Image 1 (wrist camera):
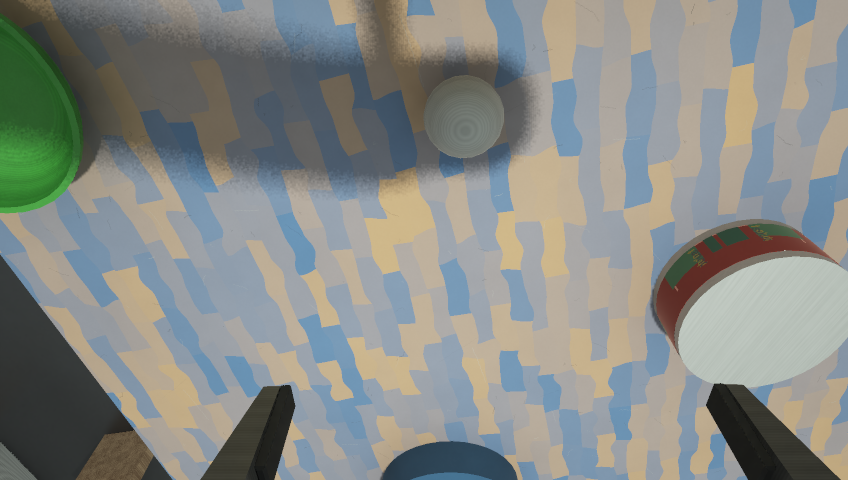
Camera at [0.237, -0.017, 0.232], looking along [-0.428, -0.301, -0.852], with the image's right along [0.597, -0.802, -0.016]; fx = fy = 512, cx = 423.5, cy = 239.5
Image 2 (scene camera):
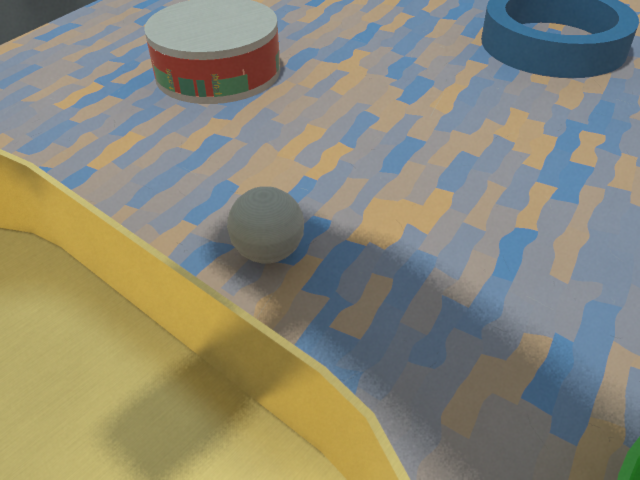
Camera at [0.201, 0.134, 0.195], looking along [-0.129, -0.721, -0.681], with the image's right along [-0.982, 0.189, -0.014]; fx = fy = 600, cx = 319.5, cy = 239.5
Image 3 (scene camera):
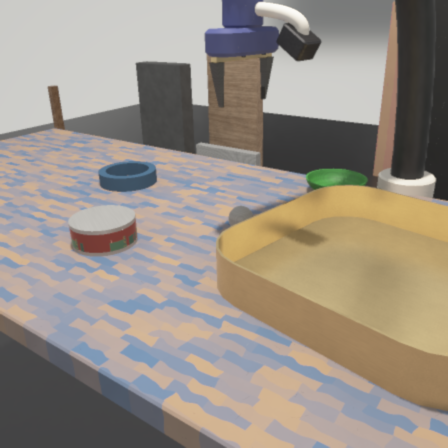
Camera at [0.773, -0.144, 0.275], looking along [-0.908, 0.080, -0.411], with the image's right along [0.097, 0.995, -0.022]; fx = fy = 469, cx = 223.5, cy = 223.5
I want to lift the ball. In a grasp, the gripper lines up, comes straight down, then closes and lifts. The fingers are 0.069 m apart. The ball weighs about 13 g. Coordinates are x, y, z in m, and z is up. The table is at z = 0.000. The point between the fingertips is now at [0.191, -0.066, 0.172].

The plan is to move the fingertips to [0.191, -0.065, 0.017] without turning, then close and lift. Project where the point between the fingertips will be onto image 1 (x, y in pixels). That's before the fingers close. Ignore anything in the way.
[458, 108]

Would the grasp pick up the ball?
Yes.
